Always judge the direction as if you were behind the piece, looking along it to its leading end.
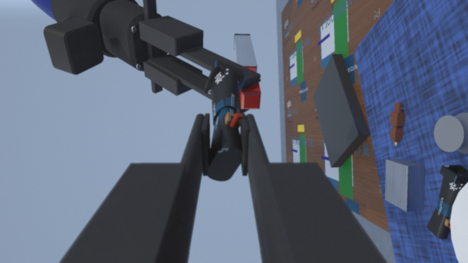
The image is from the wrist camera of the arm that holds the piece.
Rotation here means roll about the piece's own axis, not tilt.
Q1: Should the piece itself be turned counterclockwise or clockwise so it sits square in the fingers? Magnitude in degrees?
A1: Counterclockwise, 23.5 degrees

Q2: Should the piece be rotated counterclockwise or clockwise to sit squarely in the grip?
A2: Counterclockwise
